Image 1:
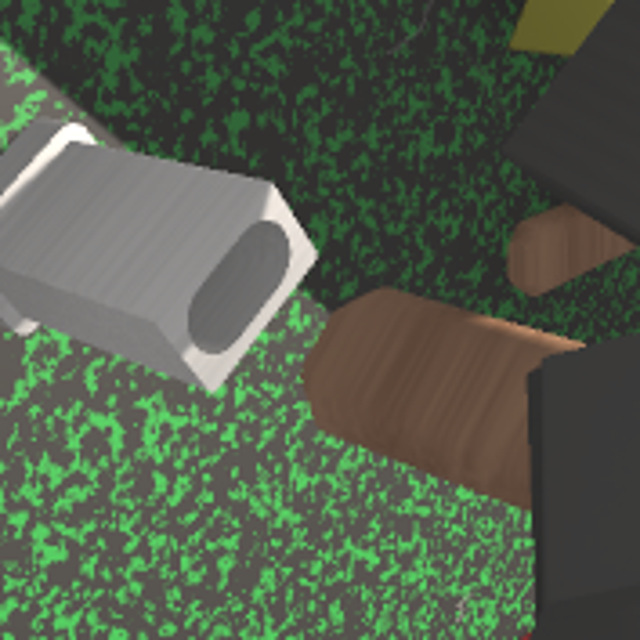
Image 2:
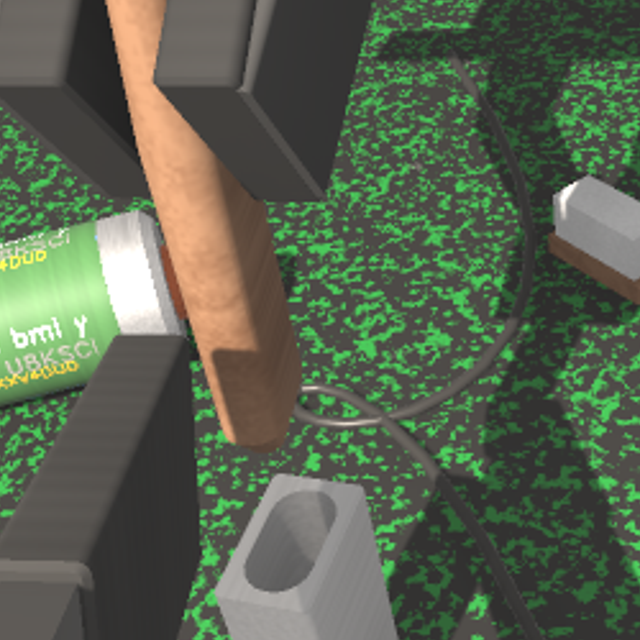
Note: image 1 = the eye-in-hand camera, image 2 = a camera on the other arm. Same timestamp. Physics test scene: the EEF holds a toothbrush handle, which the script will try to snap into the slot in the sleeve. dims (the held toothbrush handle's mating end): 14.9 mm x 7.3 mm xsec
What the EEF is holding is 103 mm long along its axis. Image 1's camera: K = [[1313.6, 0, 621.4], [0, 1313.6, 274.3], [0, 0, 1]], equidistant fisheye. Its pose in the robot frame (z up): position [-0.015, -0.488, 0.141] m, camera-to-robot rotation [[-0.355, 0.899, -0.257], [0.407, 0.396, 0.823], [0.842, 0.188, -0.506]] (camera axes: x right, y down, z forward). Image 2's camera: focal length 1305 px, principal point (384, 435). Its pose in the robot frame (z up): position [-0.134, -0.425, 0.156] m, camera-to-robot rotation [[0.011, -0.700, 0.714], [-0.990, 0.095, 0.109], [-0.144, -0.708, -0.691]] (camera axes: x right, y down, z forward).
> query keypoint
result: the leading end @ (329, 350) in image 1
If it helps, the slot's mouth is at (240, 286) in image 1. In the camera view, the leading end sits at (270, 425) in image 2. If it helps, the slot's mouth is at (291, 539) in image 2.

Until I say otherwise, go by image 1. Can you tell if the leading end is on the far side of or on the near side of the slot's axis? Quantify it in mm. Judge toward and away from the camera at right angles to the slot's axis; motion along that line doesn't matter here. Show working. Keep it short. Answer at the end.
Image 1: leading end at (329, 350), slot at (240, 286)
Image 2: leading end at (270, 425), slot at (291, 539)
Let g be the gap along the axis, d the offset away from image 1's camera, and s the offset downward in image 1
s ≈ 3.4 mm
In image 1 it looks 9.7 mm out along the axis: 0.69 g + 0.72 d - 0.01 s = 9.7
In image 2 it looks 1.4 mm across the axis (right is positive): -1.0 d + 0.1 s = 1.4
Solving: g = 15.2 mm, d = -1.1 mm
=> Near side, 1.1 mm
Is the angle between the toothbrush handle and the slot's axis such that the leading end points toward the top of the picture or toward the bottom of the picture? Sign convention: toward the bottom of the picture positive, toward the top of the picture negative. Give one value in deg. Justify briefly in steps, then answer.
Leading end at (329, 350)
20 mm back along its center line: (494, 406)
If it were straight, that would be at (497, 402)
The difference has a component of 4.9 px toward the bottom of the picture
At about 11.77 px/mm, that's 4.9 / 11.77 = 0.4 mm
Its back end leans asin(0.4 / 20) = 1° that way, so its leading end points toward the top of the picture
=> -1
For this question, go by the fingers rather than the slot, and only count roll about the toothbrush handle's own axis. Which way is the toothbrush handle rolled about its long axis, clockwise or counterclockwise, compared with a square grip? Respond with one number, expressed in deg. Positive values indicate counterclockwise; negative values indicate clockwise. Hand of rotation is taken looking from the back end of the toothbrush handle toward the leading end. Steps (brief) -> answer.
Across its leading end, its midline runs from (306, 391) to (352, 310)
Square in the fingers, that would run from (303, 388) to (354, 312)
So it's rolled about 6° counterclockwise
=> 6
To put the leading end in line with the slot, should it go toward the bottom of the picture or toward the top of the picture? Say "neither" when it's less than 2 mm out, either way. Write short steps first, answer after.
Leading end at (329, 350), slot at (240, 286)
Gap along the axis ≈ 15.3 mm
Pushed straight in, it lands at (223, 316)
Its miss has a component of 33.2 px toward the bottom of the picture
Scale that way ≈ 9.85 px/mm
Offset = 33.2 / 9.85 = 3.4 mm
=> Up
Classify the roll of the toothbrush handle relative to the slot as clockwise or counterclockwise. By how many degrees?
Counterclockwise, 10°
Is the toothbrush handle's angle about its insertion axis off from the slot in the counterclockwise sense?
Yes.
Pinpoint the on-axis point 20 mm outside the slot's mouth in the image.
(383, 328)
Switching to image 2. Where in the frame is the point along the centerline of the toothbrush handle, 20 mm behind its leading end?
(231, 280)
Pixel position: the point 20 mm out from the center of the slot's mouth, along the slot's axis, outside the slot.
(254, 416)
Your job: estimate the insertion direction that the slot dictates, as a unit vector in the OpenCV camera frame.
[0.14, 0.71, 0.69]
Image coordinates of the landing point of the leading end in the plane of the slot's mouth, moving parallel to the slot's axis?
(296, 516)
